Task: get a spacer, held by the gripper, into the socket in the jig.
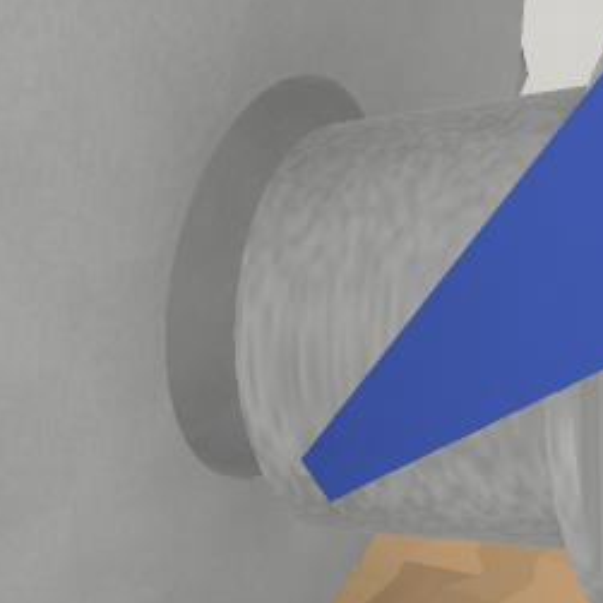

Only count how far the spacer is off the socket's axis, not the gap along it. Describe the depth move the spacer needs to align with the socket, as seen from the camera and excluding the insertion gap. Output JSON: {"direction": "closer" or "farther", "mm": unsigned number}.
{"direction": "closer", "mm": 2.8}

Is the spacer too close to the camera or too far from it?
Too far

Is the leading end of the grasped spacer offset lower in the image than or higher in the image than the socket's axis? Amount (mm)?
3.3 mm lower

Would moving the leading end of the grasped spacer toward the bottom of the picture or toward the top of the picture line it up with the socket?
up

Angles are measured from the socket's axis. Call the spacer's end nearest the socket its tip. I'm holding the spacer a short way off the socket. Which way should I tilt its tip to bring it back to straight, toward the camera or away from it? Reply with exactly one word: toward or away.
toward

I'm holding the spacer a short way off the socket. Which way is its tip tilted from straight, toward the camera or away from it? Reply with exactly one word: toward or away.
away

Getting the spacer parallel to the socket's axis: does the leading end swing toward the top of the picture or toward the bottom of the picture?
up

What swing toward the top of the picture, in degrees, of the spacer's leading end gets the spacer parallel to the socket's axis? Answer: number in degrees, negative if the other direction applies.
11

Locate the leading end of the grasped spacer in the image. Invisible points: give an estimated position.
[347, 331]

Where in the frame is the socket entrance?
[283, 285]

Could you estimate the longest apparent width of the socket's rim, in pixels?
412

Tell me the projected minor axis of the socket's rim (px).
203

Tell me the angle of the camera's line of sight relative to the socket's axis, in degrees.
60

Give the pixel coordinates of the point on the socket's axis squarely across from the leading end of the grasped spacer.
[342, 295]

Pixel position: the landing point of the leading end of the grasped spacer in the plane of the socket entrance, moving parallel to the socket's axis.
[290, 320]
